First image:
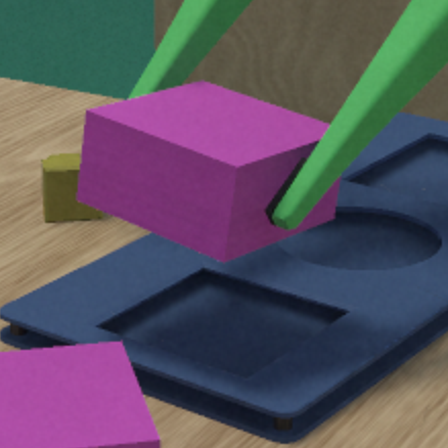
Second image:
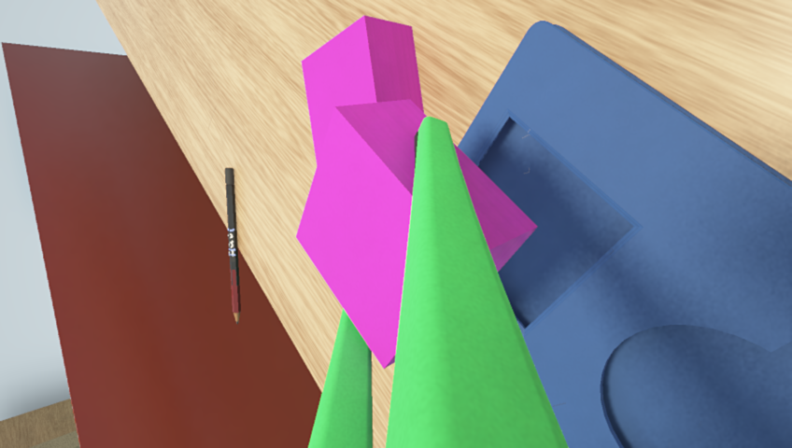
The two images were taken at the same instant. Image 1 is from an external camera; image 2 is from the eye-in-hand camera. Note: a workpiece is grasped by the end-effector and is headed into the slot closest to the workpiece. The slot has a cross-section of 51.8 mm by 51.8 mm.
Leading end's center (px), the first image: [206, 209]
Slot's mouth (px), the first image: [223, 315]
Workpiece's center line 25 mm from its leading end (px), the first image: [218, 122]
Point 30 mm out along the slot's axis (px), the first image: [224, 217]
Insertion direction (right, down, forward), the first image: [0.00, 0.95, 0.32]
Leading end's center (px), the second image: [428, 221]
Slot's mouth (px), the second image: [515, 225]
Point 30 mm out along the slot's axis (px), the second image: [458, 239]
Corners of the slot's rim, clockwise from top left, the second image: [507, 116], [632, 227], [523, 329], [436, 224]
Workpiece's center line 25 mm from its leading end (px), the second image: [362, 245]
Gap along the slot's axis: 35.0 mm
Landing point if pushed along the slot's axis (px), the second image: [498, 208]
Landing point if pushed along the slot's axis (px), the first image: [205, 326]
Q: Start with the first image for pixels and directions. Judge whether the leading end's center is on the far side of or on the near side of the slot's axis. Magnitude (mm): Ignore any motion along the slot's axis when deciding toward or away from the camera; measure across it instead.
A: Near side, 7.3 mm
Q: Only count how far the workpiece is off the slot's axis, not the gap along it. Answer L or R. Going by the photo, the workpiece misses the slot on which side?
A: L
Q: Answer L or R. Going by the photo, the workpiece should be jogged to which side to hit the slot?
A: R
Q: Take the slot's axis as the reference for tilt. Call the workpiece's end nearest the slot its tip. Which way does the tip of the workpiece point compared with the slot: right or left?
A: Left
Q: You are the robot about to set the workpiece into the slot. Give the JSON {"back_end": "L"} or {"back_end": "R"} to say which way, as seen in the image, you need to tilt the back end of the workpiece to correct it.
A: {"back_end": "L"}
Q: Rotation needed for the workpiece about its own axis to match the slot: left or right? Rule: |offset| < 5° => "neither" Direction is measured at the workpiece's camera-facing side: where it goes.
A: neither
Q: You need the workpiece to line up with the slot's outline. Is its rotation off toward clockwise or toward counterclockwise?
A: It's off toward clockwise.
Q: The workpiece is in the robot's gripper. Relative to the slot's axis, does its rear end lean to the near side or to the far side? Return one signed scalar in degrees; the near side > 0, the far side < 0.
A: 0
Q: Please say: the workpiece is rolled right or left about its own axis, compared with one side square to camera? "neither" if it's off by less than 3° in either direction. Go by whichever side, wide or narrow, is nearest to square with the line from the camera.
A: Left
